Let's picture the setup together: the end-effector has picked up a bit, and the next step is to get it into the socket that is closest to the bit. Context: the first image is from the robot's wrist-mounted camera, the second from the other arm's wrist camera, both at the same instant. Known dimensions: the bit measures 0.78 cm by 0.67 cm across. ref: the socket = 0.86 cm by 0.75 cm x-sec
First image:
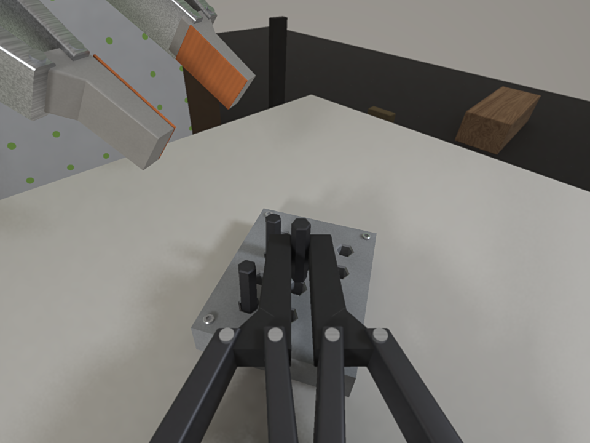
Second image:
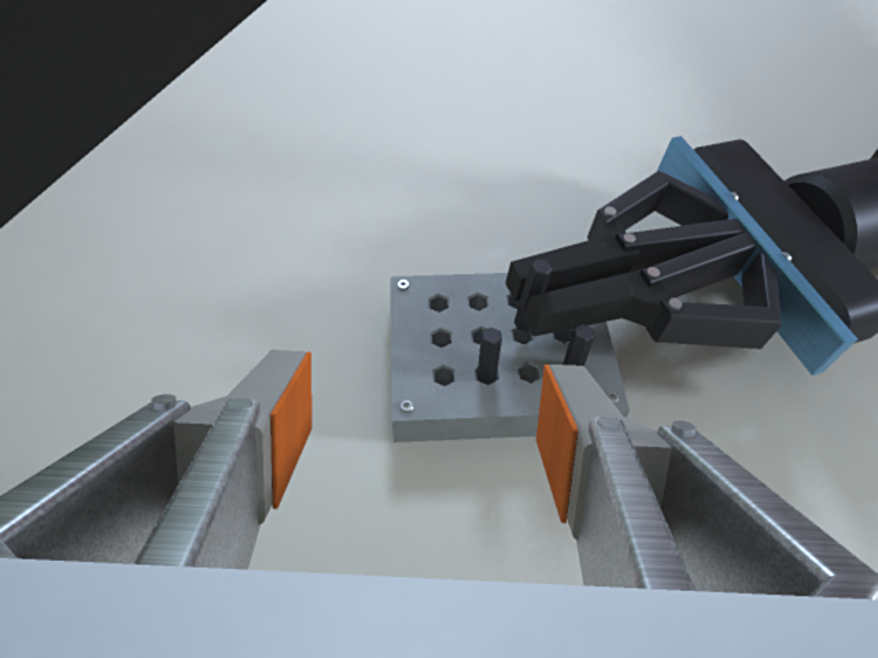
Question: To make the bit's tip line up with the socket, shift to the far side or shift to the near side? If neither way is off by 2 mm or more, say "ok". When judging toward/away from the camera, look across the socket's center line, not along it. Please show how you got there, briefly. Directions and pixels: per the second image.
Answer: The second image: bottom at [523, 324], socket at [523, 334]
The first image: bottom at [298, 277], socket at [296, 287]
Let g be the gap along the axis, d the offset away from the second image's camera, and s the offset to the right in the second image
s ≈ -0.7 mm
In the second image it looks 3.9 mm out along the axis: 0.6 g + 0.8 d = 3.9
In the first image it looks 4.5 mm out along the axis: 0.63 g - 0.36 d - 0.68 s = 4.5
Solving: g = 6.4 mm, d = 0.1 mm
Final answer: ok

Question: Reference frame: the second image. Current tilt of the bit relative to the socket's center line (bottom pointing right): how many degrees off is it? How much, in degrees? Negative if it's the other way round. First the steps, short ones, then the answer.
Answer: Bottom at [523, 324]
30 mm back along its center line: [539, 274]
If it were straight, that would be at [533, 273]
The difference has a component of 6.2 px right
At about 2.88 px/mm, that's 6.2 / 2.88 = 2.2 mm
Its tail end leans asin(2.2 / 30) = 4° that way, so its bottom points left
Final answer: -4

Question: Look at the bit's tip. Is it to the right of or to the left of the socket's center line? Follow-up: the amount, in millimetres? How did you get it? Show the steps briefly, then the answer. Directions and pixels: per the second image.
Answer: Bottom at [523, 324], socket at [523, 334]
Gap along the axis ≈ 6.4 mm
Pushed straight in, it lands at [521, 334]
Its miss has a component of 1.8 px left
Scale that way ≈ 2.55 px/mm
Offset = 1.8 / 2.55 = 0.7 mm
Final answer: left, 0.7 mm

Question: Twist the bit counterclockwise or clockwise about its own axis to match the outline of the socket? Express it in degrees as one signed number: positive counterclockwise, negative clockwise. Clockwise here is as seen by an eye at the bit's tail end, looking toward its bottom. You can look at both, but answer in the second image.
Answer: -17
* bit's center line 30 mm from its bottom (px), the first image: [300, 231]
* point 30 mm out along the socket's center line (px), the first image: [301, 240]
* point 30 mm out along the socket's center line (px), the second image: [532, 285]
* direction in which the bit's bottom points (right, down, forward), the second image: [-0.08, 0.58, 0.81]
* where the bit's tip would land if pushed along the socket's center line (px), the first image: [297, 286]
